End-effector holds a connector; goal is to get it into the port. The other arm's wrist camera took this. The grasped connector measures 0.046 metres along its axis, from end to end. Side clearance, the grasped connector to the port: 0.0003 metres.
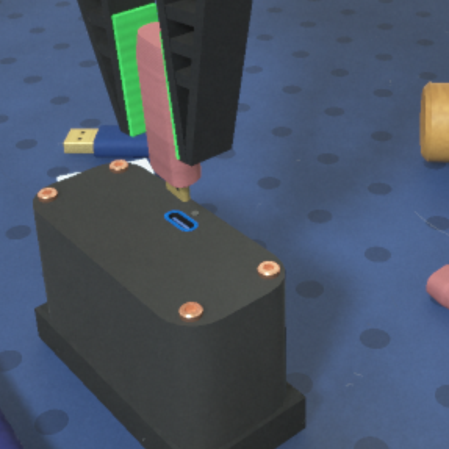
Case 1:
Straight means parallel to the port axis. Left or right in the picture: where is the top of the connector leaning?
Left
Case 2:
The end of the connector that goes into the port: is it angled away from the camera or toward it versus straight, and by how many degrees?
Away from the camera, 10.2°
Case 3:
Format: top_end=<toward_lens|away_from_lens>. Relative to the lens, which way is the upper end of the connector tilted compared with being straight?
top_end=toward_lens
